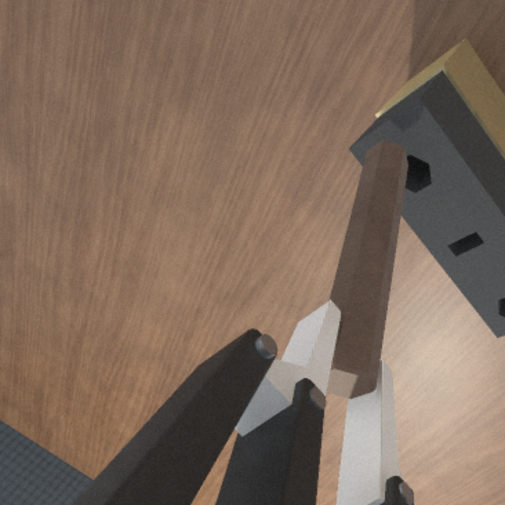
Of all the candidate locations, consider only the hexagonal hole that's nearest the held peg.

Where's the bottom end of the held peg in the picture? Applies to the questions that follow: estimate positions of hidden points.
[387, 156]

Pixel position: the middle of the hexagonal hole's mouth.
[412, 174]

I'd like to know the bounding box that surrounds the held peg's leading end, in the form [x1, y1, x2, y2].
[370, 141, 405, 171]

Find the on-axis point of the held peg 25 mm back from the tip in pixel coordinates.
[380, 194]

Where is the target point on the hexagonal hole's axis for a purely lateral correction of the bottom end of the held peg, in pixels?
[405, 185]

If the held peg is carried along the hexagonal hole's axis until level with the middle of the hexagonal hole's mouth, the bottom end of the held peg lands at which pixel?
[395, 146]

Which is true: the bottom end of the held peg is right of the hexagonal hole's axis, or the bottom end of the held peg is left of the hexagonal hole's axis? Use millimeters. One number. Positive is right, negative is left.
-8

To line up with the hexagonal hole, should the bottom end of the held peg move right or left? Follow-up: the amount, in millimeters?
8 mm right

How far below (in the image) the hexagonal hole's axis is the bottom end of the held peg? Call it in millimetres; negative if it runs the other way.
-13

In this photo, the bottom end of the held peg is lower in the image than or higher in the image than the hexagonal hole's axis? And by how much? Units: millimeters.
13 mm higher

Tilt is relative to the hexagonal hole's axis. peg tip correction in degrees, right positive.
10

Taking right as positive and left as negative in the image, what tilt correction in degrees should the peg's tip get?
10°

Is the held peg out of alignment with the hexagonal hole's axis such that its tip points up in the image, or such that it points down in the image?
Up

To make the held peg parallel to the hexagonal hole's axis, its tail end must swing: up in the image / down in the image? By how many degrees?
12 degrees up

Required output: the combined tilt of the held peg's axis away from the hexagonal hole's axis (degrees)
16
